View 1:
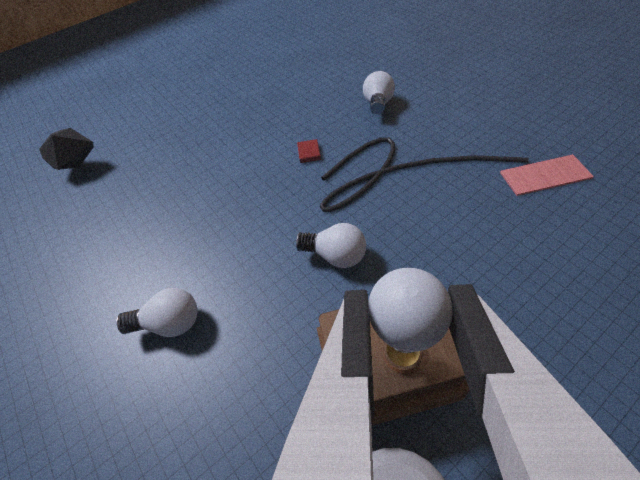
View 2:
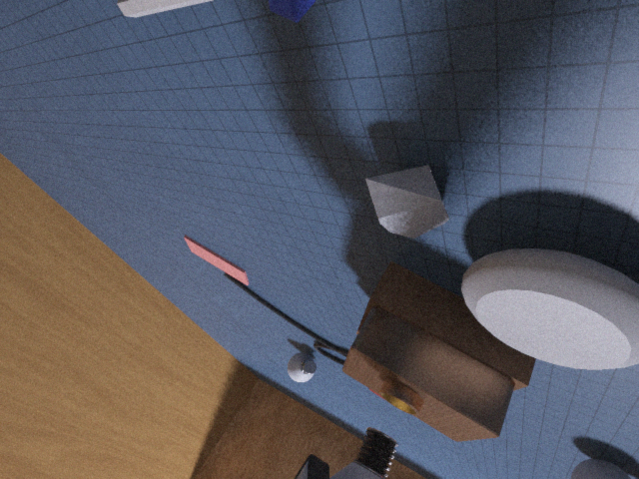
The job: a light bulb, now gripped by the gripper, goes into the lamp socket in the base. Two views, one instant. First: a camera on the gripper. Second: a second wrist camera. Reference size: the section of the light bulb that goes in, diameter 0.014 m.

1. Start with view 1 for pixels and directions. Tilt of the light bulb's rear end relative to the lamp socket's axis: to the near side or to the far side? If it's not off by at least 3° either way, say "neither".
neither
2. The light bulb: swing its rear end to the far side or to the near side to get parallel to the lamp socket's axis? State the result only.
Far side
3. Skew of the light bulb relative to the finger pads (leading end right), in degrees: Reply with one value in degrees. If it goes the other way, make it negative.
0.0
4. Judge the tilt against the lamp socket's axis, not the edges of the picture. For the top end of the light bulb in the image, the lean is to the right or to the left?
left
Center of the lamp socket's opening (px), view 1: [402, 349]
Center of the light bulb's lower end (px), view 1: [405, 338]
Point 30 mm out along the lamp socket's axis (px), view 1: [408, 323]
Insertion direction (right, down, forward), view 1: [0.10, 0.59, 0.80]
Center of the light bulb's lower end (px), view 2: [383, 435]
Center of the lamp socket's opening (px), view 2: [398, 403]
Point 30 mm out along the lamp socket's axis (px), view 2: [365, 477]
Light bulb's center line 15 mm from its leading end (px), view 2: [367, 474]
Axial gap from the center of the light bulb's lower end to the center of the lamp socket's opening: 14 mm
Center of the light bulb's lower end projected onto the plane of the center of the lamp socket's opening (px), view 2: [397, 403]
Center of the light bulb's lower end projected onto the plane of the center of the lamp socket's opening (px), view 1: [403, 349]
